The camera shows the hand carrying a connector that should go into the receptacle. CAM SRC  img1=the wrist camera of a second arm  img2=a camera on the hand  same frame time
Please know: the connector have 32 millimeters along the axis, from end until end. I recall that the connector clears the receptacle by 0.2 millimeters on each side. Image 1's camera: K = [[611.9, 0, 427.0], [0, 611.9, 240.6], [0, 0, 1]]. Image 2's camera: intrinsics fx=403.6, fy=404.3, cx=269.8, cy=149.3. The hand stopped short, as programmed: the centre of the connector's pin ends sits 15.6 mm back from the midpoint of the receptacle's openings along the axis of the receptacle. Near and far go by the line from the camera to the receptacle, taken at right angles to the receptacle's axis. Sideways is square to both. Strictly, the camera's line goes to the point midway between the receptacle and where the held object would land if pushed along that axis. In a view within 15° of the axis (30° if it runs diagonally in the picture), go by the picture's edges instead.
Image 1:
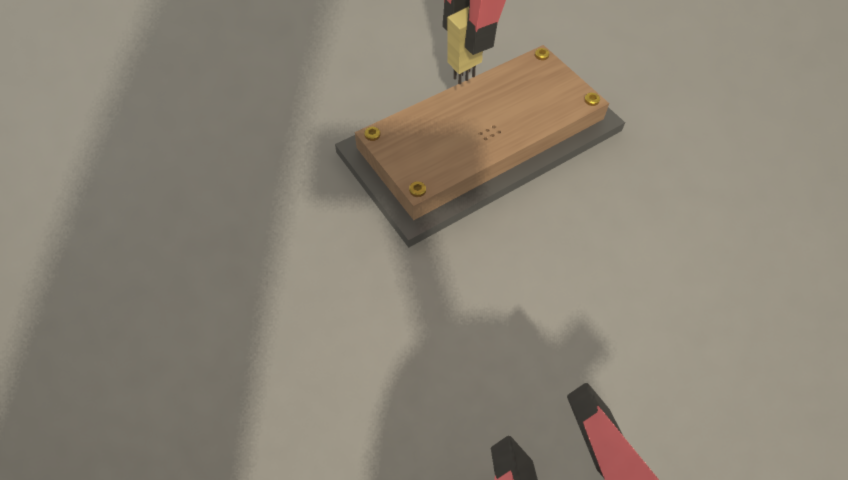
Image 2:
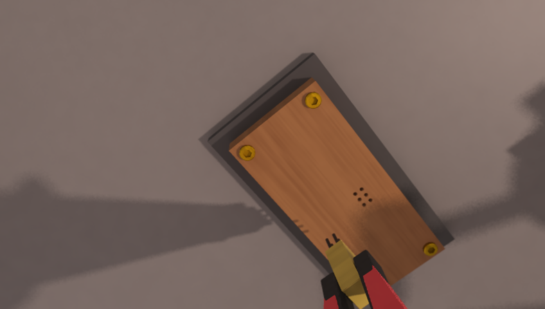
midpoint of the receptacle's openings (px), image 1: (489,132)
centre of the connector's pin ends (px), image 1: (464,77)
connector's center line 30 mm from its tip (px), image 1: (466,19)
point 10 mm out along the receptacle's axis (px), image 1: (492,115)
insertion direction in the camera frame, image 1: [-0.02, 0.54, 0.84]
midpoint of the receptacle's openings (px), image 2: (362,197)
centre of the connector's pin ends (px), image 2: (335,242)
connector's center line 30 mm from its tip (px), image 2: (358,291)
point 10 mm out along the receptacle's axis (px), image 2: (369,207)
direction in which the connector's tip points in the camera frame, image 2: [-0.13, -0.35, 0.93]
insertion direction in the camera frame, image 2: [-0.06, -0.32, 0.95]
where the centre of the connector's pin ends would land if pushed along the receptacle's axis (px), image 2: (327,223)
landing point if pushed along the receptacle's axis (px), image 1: (461,104)
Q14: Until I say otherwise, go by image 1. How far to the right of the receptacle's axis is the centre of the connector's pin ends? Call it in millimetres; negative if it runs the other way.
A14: -13.3
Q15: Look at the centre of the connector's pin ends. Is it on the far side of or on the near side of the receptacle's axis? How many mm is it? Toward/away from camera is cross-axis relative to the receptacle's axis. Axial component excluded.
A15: far side, 14.7 mm
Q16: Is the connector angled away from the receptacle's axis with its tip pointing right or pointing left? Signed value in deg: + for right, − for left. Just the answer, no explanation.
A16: 2
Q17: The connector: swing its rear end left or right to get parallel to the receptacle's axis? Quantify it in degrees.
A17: right, 2°
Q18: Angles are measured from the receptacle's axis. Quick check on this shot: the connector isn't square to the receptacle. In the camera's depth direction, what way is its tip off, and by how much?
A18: Away from the camera, 4°
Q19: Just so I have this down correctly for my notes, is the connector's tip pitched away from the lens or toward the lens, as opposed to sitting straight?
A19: Away
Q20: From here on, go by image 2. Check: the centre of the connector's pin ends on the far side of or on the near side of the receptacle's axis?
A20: far side
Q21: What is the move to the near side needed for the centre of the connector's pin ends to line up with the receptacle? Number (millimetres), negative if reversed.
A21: 4.5
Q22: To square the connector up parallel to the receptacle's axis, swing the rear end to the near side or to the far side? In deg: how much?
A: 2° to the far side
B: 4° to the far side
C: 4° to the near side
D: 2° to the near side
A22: C
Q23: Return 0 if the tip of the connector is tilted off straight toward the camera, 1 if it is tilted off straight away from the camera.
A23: 0
